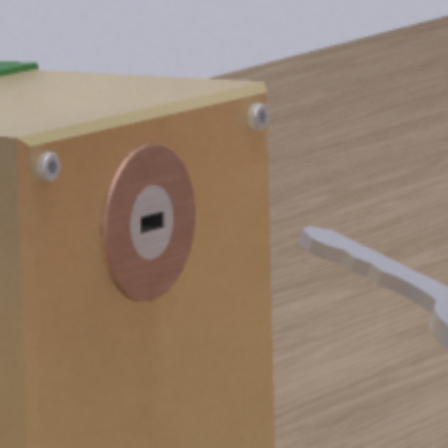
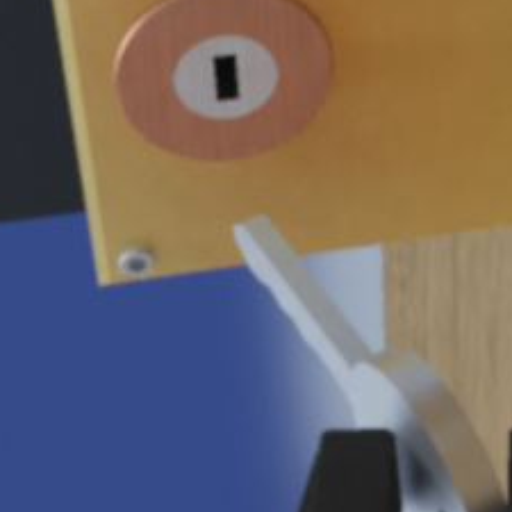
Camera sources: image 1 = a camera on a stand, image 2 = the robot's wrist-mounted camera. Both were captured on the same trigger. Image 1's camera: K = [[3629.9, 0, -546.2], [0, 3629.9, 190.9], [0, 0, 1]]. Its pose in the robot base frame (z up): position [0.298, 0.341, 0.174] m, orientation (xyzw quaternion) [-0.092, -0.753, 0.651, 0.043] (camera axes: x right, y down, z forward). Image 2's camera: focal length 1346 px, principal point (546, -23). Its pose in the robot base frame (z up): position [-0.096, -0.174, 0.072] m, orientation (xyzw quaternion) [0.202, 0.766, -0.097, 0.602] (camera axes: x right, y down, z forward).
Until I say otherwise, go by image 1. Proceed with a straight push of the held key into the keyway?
No. Tilt the held key's rear end 20 degrees toward the top of the picture and 4 degrees nearer to the camera, pivoting on its tip. Turn it 4 degrees clockwise, as seen from its rear end. Move the held key 0.7 mm nearer to the camera. Then slide it straight in.
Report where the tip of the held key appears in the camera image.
(304, 234)
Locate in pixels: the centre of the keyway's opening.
(151, 222)
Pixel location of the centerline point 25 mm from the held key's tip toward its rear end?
(432, 298)
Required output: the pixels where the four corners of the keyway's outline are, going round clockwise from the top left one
(139, 217), (163, 211), (163, 227), (140, 233)
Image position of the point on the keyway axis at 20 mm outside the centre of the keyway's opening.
(252, 231)
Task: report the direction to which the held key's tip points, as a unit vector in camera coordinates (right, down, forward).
[-0.69, -0.40, 0.61]
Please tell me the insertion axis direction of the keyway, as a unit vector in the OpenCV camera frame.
[-0.71, -0.07, 0.70]
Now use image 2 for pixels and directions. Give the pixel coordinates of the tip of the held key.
(245, 227)
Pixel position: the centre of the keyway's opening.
(226, 77)
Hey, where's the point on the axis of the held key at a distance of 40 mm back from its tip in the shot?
(441, 486)
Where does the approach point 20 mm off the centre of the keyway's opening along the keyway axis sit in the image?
(239, 177)
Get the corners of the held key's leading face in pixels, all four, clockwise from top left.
(233, 225), (255, 215), (257, 229), (235, 239)
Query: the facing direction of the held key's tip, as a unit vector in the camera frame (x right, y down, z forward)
[-0.58, -0.44, 0.68]
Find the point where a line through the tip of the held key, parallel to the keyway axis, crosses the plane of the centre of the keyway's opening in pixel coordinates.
(225, 73)
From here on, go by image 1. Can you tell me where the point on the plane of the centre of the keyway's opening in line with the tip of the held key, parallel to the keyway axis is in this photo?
(154, 221)
